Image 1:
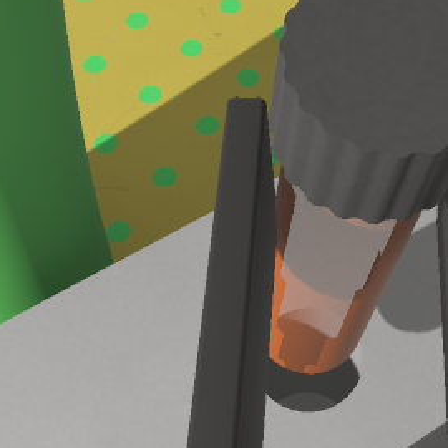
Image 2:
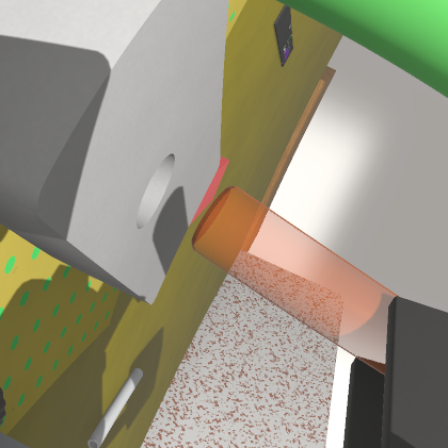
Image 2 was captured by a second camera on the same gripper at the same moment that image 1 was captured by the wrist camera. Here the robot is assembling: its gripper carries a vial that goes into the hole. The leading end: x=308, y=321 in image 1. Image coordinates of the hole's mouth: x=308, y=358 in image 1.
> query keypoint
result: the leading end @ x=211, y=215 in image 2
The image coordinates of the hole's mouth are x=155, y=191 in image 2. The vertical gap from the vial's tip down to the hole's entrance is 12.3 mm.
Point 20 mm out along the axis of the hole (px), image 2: x=245, y=232
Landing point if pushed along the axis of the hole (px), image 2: x=156, y=190
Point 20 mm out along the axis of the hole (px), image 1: x=311, y=296
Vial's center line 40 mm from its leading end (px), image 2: x=379, y=327
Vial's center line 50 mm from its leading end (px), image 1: x=355, y=174
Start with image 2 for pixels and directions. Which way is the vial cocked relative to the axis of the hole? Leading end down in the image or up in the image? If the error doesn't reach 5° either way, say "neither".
Up
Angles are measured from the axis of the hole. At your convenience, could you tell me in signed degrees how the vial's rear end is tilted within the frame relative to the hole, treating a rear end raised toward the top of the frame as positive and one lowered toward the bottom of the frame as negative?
-9°
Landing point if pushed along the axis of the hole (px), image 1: x=307, y=357
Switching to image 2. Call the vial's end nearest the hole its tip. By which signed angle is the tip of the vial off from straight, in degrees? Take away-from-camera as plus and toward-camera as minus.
+3°
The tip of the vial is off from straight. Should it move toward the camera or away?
toward
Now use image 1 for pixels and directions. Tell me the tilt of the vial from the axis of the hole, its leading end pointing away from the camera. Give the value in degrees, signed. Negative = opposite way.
8
